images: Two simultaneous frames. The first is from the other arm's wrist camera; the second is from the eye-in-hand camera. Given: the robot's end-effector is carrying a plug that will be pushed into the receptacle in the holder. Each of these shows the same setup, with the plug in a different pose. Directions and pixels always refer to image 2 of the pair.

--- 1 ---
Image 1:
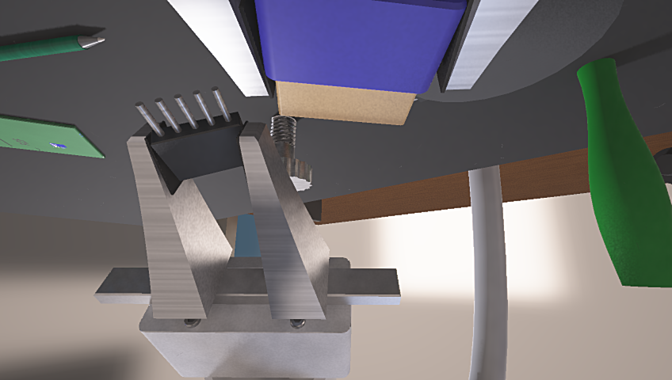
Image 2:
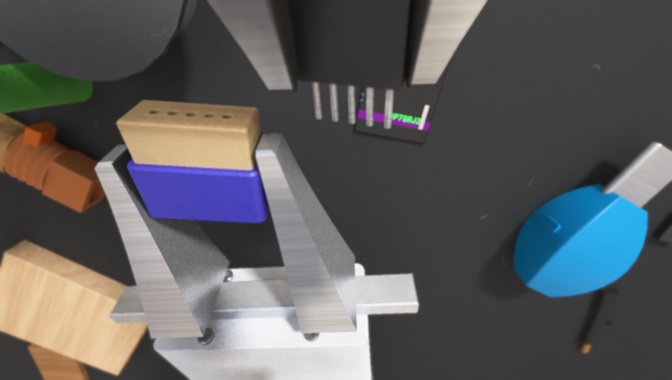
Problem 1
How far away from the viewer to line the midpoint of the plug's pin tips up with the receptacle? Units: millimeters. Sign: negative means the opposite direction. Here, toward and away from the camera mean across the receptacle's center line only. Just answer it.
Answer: 8.0
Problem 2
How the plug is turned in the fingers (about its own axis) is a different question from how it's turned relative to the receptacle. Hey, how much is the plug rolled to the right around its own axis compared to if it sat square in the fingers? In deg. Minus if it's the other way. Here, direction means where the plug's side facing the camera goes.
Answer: -18
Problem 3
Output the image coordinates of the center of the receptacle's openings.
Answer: [191, 113]

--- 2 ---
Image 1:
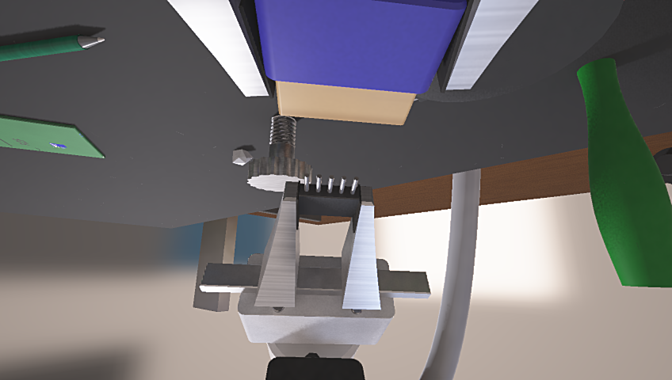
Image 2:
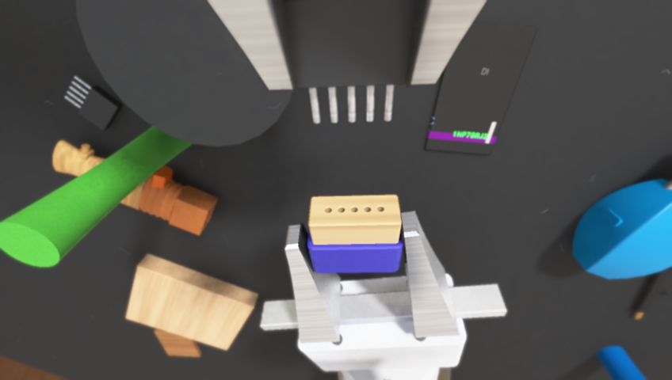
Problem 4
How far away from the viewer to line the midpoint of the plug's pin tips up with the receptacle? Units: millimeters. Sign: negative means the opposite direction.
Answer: 0.0
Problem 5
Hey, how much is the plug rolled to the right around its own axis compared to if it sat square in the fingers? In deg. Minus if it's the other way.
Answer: 0
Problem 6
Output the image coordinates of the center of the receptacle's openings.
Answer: [354, 209]

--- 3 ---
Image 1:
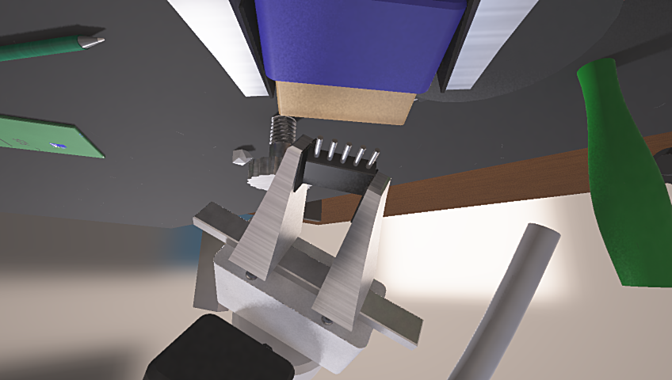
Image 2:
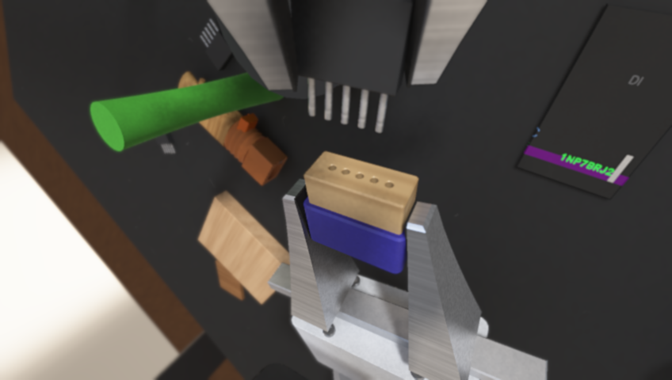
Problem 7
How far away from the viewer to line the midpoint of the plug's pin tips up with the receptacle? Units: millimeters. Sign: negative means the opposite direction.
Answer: -1.4
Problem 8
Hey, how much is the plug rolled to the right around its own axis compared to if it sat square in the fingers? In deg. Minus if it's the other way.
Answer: -20
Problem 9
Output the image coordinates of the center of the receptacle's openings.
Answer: [359, 175]

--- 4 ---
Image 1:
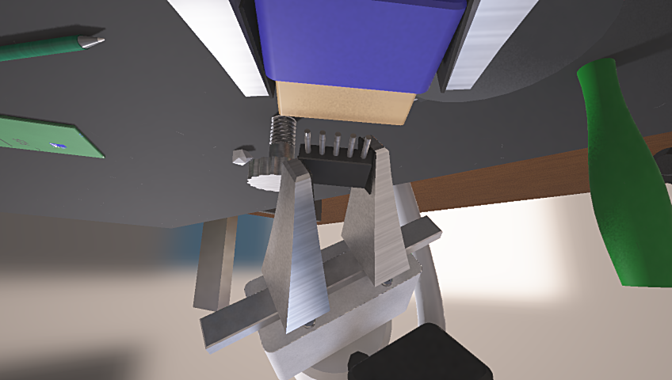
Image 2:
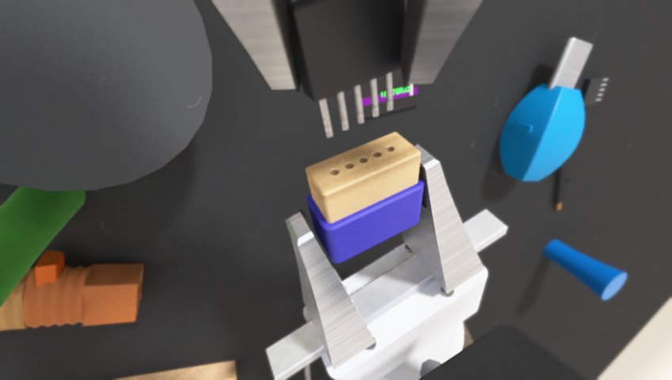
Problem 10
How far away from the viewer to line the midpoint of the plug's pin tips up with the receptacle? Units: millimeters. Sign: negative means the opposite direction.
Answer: 0.0
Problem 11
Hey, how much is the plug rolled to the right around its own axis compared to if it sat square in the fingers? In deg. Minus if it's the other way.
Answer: 30
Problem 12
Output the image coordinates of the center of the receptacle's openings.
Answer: [363, 159]

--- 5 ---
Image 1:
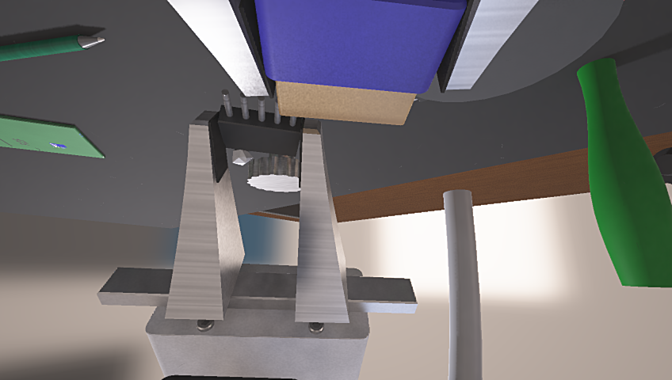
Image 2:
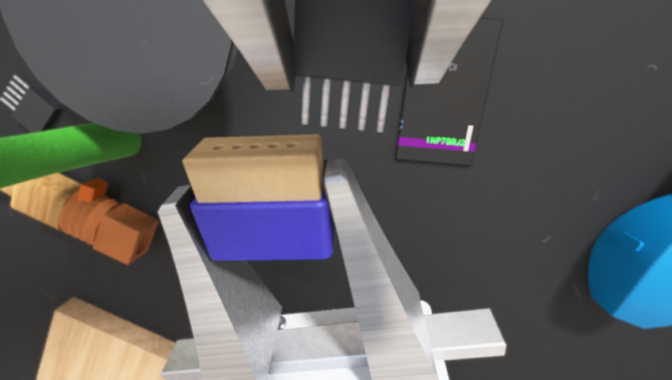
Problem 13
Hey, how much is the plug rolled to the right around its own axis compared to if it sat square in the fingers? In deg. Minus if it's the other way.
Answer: 0
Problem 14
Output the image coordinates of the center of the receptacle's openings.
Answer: [255, 145]

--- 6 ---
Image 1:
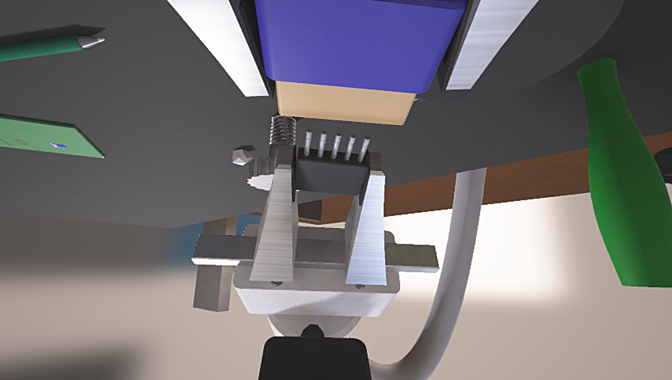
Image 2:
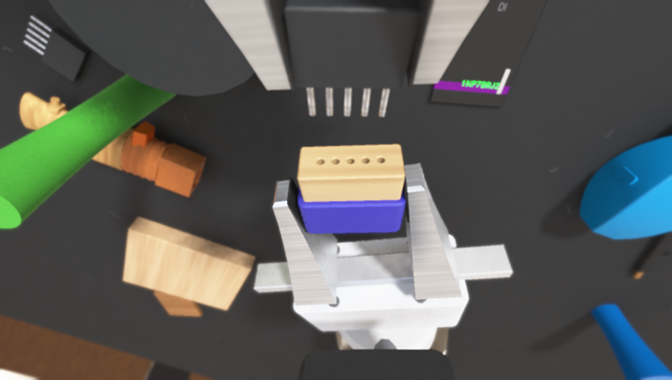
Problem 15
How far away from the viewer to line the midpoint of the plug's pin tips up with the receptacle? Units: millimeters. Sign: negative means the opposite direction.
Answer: -2.0
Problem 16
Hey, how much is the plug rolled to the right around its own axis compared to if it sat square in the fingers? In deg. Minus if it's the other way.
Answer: 0
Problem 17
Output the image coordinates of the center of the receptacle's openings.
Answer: [350, 160]
